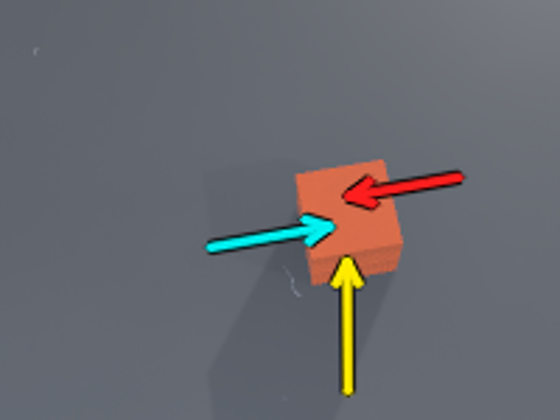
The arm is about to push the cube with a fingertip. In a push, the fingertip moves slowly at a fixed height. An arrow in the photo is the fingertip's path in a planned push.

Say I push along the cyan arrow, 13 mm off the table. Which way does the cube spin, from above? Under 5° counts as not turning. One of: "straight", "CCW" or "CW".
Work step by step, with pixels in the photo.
The push goes from (210, 247) to (328, 226).
In the photo, it goes mostly right.
The center of mass is at (347, 223).
The push's line passes through the center of mass.
Pushing right, through the center of mass, slides it with almost no turn.
Answer: straight
